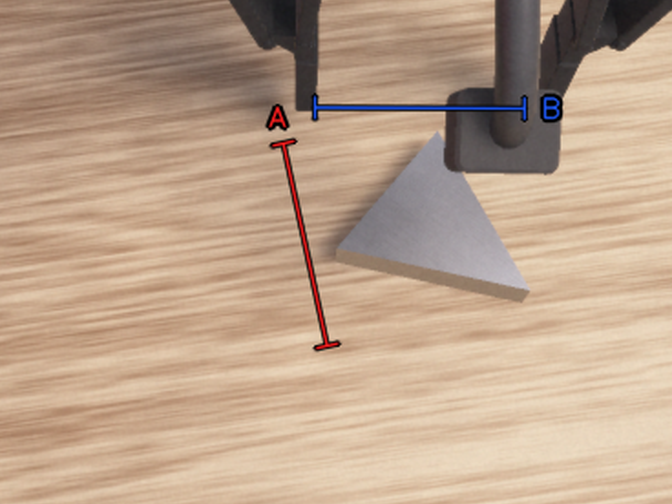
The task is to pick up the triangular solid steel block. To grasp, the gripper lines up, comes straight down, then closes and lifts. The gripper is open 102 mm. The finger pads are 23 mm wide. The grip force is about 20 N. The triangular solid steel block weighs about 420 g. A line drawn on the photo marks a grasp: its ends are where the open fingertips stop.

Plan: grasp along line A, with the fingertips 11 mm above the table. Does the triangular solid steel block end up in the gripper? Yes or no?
No
